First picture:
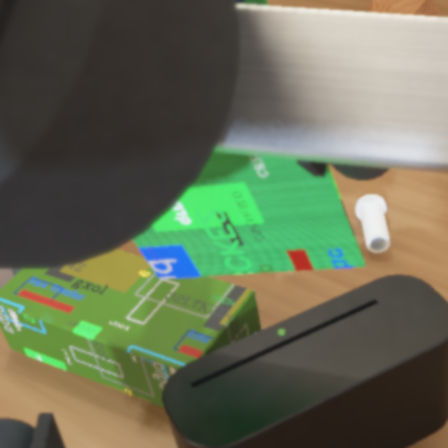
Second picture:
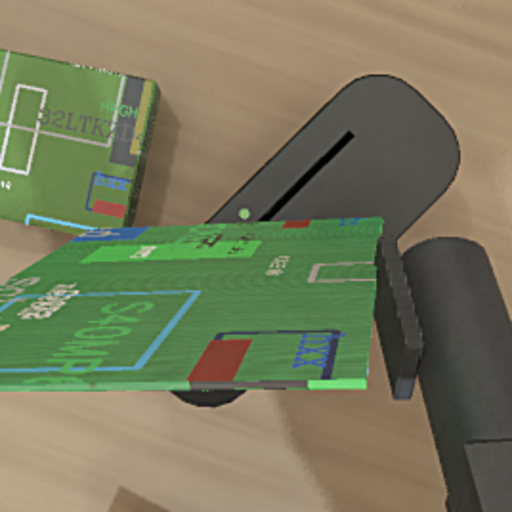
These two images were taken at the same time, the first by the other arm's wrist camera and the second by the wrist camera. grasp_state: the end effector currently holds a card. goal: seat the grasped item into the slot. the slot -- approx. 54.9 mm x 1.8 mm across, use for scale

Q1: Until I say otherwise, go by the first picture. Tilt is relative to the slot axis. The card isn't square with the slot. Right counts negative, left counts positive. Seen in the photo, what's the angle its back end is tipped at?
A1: 14°

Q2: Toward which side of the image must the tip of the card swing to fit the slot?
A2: Left

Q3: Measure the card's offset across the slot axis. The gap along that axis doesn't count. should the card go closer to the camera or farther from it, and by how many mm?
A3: closer to the camera, 2.7 mm

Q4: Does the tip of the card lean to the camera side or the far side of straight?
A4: It leans to the far side, by 5°.

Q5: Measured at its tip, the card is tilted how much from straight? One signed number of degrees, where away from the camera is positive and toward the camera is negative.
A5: +5°

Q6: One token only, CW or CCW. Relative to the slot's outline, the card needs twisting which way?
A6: CCW

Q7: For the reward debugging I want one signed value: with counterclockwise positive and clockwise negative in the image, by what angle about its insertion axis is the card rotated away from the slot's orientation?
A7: -41°

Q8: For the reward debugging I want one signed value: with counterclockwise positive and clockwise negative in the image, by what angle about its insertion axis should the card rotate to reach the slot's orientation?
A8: 41°

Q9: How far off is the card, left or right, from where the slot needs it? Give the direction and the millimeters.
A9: 4.9 mm left

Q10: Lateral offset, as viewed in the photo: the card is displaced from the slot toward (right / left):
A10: Left
